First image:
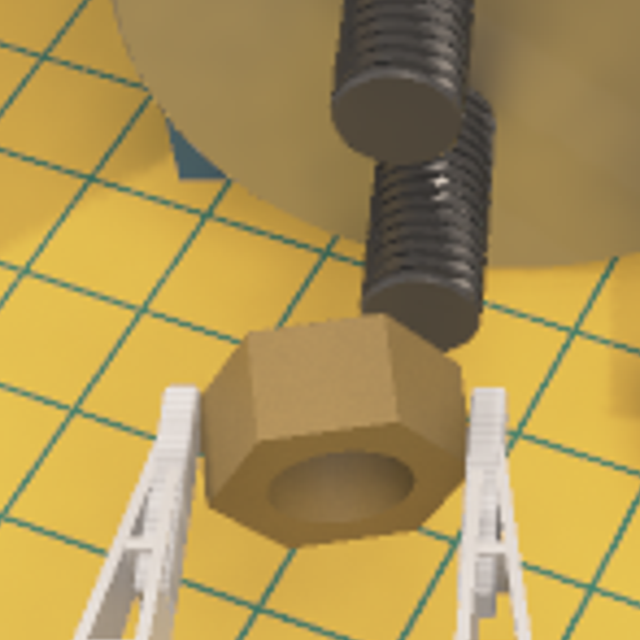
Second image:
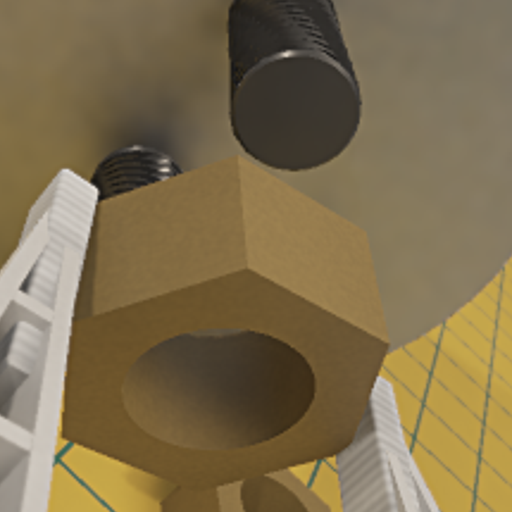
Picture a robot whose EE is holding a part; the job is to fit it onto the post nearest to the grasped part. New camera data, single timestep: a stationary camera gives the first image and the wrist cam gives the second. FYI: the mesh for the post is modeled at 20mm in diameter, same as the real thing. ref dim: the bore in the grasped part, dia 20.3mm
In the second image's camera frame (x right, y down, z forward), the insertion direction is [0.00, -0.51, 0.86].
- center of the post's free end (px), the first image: (396, 121)
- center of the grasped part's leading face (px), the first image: (328, 381)
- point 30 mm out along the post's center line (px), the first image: (380, 279)
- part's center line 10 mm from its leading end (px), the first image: (335, 443)
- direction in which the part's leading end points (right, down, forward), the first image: [-0.14, -0.88, 0.45]
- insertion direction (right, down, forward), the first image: [0.04, -0.81, 0.58]
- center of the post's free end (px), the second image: (296, 114)
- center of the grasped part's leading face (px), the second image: (212, 277)
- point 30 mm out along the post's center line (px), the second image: (311, 211)
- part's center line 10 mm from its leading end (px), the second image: (216, 342)
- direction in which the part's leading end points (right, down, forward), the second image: [-0.04, -0.69, 0.72]
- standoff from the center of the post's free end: 40 mm
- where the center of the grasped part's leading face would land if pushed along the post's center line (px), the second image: (214, 135)
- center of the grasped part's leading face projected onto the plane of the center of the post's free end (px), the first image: (352, 169)
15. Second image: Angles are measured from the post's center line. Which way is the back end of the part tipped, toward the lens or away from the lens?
Away from the lens
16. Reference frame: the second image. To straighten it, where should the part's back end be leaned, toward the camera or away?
It should be leaned toward the camera.
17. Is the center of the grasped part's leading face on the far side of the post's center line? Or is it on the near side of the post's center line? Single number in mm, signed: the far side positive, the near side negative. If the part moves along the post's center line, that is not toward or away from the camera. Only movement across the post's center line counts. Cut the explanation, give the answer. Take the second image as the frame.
2
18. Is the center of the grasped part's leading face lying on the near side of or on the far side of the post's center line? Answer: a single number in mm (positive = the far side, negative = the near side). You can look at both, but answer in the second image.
2
